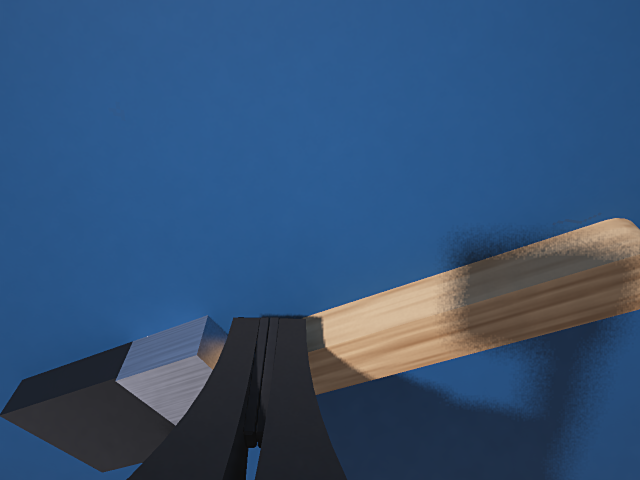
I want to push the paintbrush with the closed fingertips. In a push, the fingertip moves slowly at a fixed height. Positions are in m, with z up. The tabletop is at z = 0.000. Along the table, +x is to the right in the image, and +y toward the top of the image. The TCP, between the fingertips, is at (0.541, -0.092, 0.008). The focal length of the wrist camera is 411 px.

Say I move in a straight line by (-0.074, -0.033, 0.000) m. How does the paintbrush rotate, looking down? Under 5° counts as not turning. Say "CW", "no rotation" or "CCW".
CCW
